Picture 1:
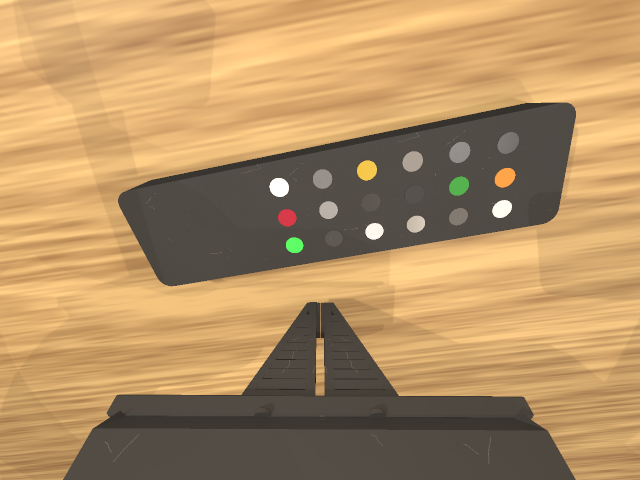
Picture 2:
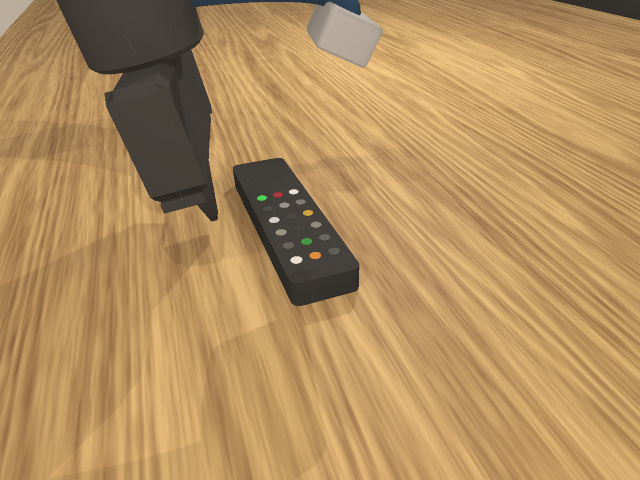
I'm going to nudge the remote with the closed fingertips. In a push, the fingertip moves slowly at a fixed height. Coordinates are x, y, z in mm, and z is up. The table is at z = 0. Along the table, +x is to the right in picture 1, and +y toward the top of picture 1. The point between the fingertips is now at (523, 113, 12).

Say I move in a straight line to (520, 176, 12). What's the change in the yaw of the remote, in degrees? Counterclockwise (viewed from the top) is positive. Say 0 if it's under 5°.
-23

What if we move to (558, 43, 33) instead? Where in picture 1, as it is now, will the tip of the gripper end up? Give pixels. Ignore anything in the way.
(389, 439)

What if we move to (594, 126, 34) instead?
(506, 315)
